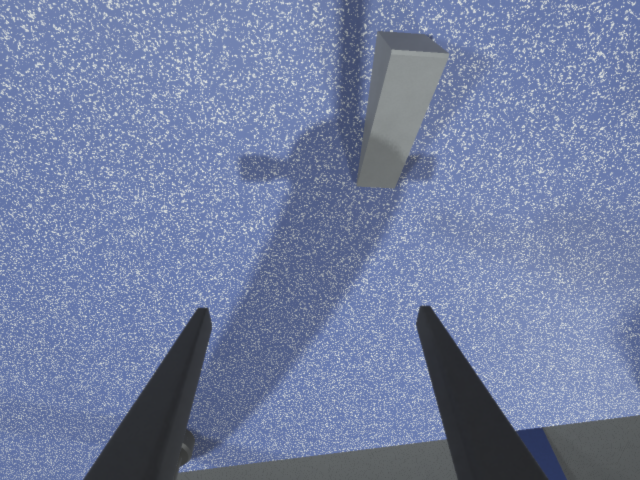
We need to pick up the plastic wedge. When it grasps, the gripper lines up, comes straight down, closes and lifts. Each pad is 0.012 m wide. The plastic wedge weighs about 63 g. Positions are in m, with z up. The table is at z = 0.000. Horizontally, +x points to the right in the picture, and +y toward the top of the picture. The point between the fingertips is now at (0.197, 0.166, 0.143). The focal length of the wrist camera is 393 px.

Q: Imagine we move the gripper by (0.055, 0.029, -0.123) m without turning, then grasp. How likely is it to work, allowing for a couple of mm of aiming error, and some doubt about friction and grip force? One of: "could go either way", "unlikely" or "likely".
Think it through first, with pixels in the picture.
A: Open fingertips: (338, 122) and (472, 122)
Their height above the table: 0.019 m
Way in: clear.
The fingers overlap it by 0.013 m from their tips.
Width at the pads: 0.027 m
Once gripped, the pads press on it head-on.
Weight: about 63 g
Center of mass: (395, 103), 0.010 m horizontally from the middle of where it's gripped
The pads can hold that.
Answer: likely

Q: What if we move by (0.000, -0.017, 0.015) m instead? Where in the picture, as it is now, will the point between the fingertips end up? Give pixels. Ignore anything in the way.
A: (315, 376)

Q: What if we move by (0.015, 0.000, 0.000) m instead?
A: (355, 315)

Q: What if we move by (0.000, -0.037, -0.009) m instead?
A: (315, 357)

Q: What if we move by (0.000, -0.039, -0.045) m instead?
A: (314, 303)
